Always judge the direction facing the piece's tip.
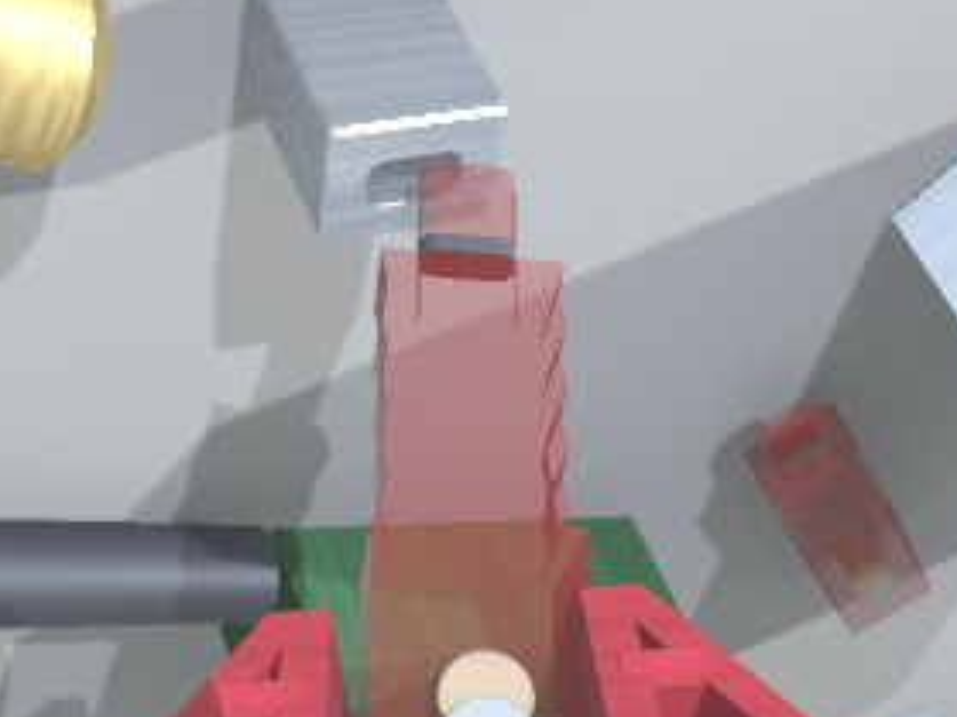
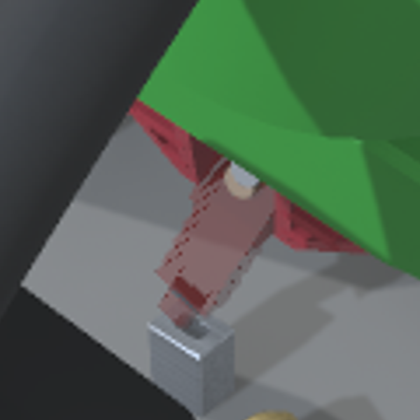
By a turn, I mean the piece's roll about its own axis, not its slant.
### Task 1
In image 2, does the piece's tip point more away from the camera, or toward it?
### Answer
away

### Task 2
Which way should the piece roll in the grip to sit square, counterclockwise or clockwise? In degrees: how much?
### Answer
clockwise, 8°

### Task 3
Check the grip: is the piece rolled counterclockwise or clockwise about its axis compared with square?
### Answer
counterclockwise
